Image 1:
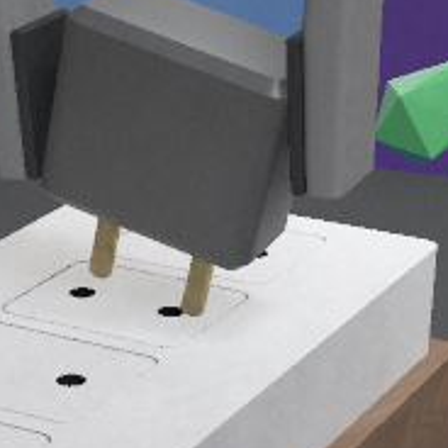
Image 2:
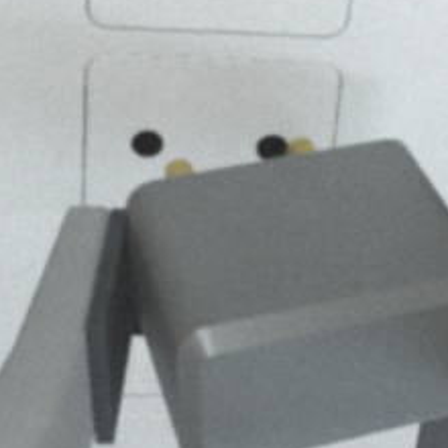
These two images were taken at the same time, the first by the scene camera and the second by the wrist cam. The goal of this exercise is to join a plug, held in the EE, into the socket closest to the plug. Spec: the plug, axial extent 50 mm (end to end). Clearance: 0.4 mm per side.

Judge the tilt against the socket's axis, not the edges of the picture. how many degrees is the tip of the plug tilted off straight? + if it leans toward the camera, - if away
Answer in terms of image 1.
-7°
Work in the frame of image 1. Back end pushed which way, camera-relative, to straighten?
Away from the camera.
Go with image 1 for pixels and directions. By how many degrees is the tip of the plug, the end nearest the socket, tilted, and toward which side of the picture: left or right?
11° to the left
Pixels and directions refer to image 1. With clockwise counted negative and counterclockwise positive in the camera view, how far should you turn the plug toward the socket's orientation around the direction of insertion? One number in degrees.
-5°
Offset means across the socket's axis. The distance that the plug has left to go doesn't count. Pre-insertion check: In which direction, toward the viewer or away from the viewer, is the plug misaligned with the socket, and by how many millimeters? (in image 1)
Toward the viewer, 2.4 mm
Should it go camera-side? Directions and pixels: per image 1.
No.
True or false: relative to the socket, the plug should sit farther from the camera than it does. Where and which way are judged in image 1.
True
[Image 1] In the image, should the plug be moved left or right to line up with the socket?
Left
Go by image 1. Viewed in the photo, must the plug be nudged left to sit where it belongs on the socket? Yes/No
Yes
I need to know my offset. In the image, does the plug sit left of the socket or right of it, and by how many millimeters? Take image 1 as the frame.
Right of it, 3.6 mm
